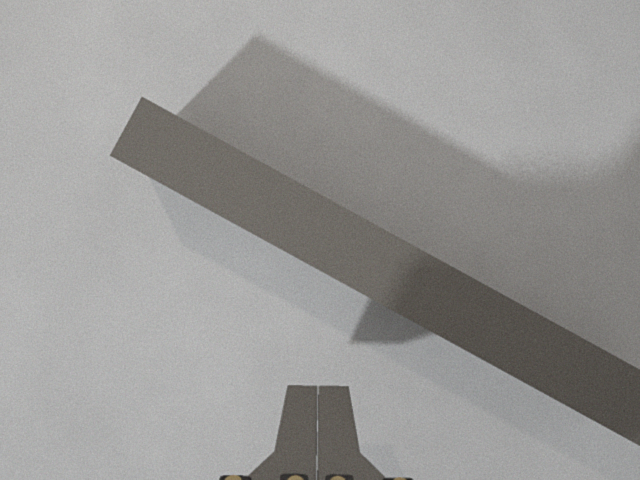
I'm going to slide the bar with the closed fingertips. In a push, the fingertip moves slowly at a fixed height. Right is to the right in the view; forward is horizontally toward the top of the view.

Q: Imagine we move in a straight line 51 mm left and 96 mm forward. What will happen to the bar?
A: It slides, and turns clockwise by about 15° (seen from above).
